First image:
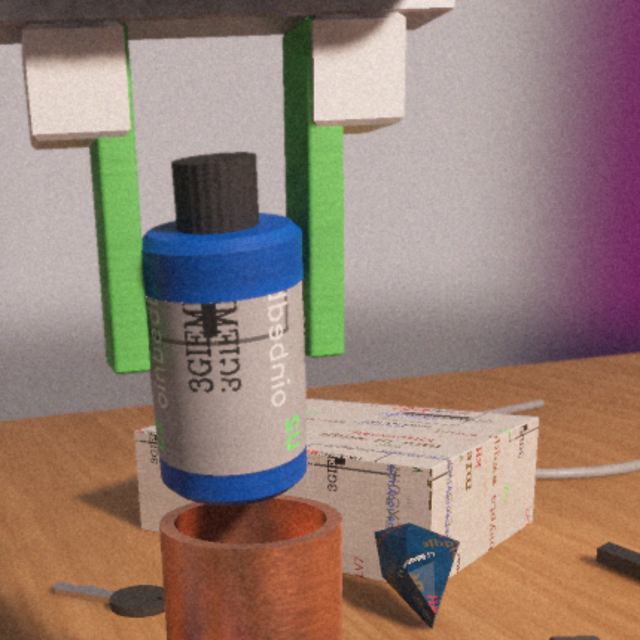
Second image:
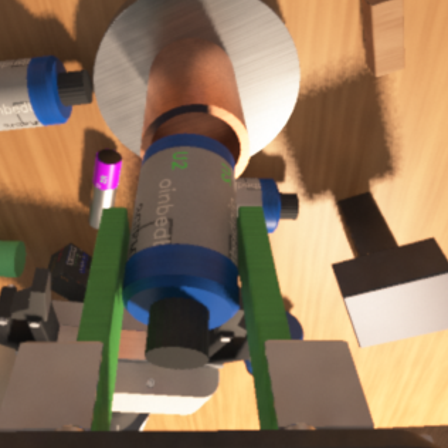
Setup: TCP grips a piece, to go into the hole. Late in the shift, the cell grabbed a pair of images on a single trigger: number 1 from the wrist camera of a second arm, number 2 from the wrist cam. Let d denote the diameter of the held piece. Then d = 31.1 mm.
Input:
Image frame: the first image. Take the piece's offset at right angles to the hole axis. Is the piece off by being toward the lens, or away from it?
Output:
Away from the lens, 1.4 mm.
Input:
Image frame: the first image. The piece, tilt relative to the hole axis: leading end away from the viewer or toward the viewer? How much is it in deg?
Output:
10 degrees away
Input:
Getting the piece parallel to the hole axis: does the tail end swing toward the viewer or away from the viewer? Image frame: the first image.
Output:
Away
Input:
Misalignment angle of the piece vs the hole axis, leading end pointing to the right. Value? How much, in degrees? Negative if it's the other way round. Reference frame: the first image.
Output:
1
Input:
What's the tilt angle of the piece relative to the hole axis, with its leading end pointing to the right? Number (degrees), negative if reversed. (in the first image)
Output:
1
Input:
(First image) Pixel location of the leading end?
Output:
[234, 477]
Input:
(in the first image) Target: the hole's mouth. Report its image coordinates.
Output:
[249, 519]
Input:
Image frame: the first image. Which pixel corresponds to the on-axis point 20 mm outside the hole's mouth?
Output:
[246, 427]
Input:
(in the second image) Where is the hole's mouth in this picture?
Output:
[195, 152]
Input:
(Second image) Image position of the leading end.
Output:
[188, 163]
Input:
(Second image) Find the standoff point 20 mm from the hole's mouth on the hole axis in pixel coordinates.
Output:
[197, 189]
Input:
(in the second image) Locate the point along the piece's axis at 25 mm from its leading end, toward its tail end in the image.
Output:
[184, 224]
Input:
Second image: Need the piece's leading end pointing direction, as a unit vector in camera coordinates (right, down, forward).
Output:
[0.06, -0.75, 0.66]
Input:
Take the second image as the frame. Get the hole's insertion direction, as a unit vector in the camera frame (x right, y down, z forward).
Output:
[0.00, -0.63, 0.78]
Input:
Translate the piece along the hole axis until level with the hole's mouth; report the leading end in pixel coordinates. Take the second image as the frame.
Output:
[187, 147]
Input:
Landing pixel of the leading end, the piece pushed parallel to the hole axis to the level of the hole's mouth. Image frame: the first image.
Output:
[235, 517]
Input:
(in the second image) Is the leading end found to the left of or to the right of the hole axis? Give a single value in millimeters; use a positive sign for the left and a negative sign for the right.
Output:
2.5
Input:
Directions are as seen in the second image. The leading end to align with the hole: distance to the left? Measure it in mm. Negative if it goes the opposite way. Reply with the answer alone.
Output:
-2.5
